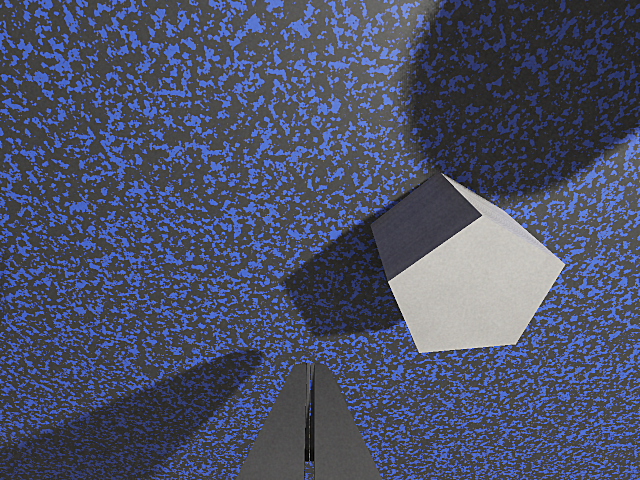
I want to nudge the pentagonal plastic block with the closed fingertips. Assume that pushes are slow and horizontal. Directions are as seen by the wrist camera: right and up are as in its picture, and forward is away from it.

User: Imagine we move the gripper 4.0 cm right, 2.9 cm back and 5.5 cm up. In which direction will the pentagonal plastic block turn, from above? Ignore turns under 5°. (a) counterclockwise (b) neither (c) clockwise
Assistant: c

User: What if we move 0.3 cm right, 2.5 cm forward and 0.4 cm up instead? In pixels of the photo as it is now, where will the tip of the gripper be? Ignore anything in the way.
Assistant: (318, 340)

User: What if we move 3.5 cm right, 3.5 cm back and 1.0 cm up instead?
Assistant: (423, 375)

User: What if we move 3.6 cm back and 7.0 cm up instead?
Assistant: (307, 177)

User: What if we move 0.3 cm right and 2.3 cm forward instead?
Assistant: (318, 351)

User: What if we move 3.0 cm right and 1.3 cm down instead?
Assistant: (385, 401)

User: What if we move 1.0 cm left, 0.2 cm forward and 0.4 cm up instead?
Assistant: (284, 357)
